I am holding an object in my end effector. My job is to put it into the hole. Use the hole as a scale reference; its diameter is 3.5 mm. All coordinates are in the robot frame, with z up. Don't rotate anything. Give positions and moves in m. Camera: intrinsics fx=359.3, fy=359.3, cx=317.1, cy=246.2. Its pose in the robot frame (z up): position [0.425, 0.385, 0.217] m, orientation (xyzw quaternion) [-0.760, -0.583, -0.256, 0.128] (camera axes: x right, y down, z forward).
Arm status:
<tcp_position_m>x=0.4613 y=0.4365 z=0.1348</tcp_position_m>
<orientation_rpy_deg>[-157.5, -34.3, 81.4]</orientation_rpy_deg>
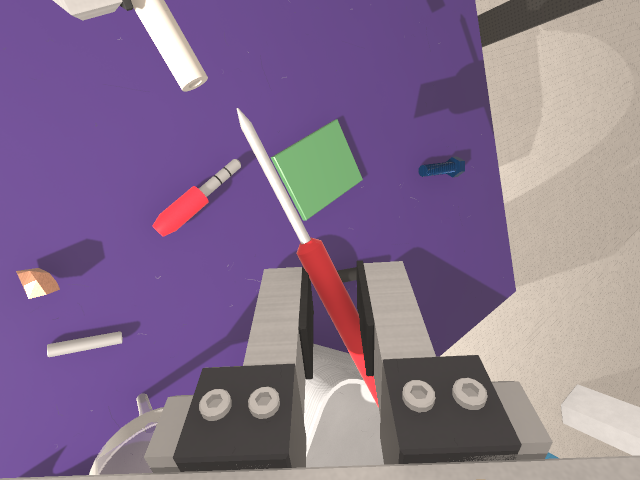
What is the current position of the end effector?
x=0.4613 y=0.4365 z=0.1348

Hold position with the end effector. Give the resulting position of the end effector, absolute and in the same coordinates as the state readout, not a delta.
x=0.4613 y=0.4365 z=0.1348
